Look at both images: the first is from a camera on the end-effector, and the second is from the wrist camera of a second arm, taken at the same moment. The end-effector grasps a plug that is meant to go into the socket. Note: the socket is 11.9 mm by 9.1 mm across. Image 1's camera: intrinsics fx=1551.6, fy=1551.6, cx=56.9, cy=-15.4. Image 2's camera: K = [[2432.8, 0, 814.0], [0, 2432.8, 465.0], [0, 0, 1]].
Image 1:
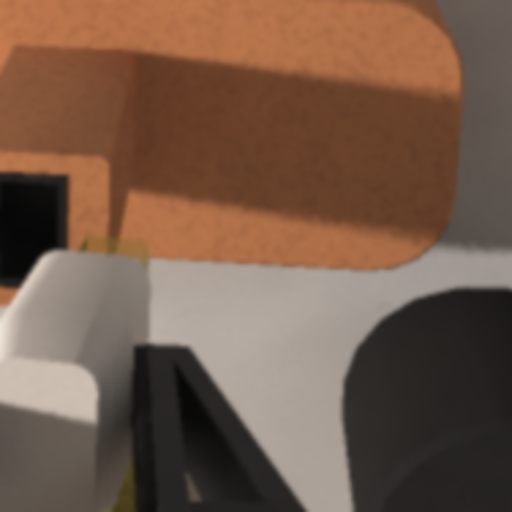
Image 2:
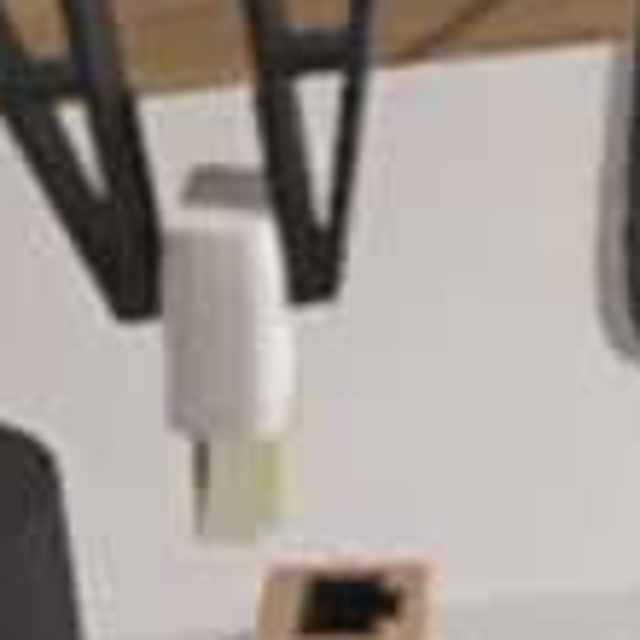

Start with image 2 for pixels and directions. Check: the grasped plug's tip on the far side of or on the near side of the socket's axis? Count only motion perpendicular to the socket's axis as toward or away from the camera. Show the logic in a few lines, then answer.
Image 2: tip at (233,515), socket at (342,605)
Image 1: tip at (116,289), socket at (28,231)
Let g be the gap along the axis, d the offset away from image 2's camera, and s the offset to the right in image 2
s ≈ -10.7 mm
In image 2 it looks 10.9 mm out along the axis: 0.86 g + 0.52 d + 0.01 s = 10.9
In image 1 it looks 2.6 mm out along the axis: 0.4 g + 0.82 d + 0.41 s = 2.6
Solving: g = 10.8 mm, d = 3.2 mm
Answer: far side

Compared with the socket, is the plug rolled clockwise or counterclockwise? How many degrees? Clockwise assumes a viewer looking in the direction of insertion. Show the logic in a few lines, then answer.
Across its tip, its midline runs from (192,513) to (274,517)
Matched to the socket, that would run from (192,513) to (274,517)
So it's rolled about 0°
Answer: 0°

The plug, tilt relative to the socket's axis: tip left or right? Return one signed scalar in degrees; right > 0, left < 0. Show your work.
Tip at (233,515)
30 mm back along its center line: (228,273)
If it were straight, that would be at (206,262)
The difference has a component of 21.2 px right
At about 9.98 px/mm, that's 21.2 / 9.98 = 2.1 mm
Its tail end leans asin(2.1 / 30) = 4° that way, so its tip points left
Answer: -4

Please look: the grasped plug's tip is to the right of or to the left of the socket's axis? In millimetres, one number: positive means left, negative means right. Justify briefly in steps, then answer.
Tip at (233,515), socket at (342,605)
Gap along the axis ≈ 10.9 mm
Pushed straight in, it lands at (242,600)
Its miss has a component of 98.6 px left
Scale that way ≈ 9.21 px/mm
Offset = 98.6 / 9.21 = 10.7 mm
Answer: 10.7

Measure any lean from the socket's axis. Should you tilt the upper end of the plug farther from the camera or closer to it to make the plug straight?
farther

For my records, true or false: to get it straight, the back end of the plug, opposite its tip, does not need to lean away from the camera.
False

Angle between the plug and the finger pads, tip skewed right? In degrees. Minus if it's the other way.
-11
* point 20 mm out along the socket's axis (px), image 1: (1,306)
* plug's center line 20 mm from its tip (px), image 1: (82,360)
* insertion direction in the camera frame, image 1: [0.12, -0.23, 0.97]
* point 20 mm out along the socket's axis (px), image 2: (328,446)
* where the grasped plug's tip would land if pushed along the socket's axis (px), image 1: (124,249)
